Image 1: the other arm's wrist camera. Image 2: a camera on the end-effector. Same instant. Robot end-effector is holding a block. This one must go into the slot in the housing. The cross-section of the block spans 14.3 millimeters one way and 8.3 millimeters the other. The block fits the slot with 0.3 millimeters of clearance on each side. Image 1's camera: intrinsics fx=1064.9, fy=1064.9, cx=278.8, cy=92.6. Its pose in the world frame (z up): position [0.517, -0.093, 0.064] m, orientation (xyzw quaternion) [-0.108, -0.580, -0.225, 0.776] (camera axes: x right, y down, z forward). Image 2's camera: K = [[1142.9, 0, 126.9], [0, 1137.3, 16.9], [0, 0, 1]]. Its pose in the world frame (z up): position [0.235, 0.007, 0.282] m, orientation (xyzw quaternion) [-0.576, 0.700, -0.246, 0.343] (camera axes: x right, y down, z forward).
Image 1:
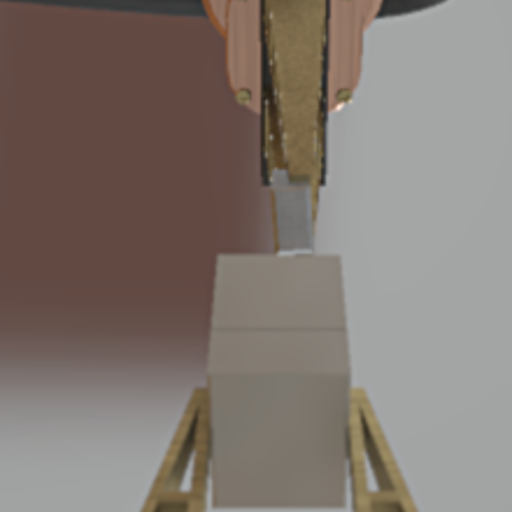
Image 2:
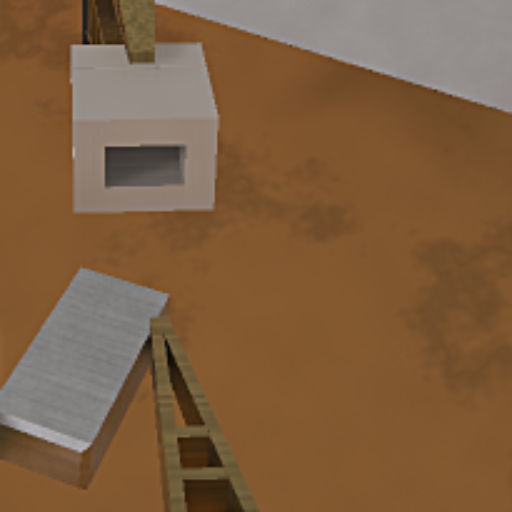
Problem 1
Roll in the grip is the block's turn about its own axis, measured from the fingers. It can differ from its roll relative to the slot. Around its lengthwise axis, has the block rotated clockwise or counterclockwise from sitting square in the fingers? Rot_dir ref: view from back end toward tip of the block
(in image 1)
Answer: Clockwise
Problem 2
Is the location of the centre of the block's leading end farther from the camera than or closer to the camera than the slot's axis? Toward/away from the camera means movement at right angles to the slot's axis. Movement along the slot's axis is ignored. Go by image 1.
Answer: Farther
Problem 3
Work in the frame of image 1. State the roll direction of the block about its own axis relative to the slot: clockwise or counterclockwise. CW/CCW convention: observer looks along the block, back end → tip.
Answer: Clockwise
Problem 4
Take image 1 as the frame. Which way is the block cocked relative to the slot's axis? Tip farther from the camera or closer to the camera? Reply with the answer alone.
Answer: Closer
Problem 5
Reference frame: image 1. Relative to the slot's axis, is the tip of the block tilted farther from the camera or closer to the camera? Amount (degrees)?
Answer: Closer, 23.5°
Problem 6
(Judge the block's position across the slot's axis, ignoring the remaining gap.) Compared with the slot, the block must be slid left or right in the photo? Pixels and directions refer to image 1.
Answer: Left
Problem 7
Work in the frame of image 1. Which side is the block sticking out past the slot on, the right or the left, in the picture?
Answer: right
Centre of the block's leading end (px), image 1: (292, 221)
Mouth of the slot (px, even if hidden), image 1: (279, 318)
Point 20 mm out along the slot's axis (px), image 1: (279, 252)
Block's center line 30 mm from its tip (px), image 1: (292, 200)
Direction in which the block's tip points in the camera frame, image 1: [-0.01, 0.05, -1.00]
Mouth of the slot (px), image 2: (144, 166)
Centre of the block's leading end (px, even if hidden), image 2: (124, 298)
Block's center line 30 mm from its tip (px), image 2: (44, 438)
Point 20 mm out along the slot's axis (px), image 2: (152, 232)
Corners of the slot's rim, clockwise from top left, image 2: (104, 146), (185, 145), (184, 185), (104, 187)
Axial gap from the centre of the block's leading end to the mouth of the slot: 40 mm
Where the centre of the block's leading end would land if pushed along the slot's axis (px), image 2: (113, 154)
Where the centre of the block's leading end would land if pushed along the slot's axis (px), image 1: (295, 345)
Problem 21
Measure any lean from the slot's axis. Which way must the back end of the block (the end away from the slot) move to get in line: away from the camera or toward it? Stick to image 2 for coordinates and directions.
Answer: Away from the camera
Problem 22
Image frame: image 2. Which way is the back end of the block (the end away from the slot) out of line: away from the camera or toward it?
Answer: Toward it
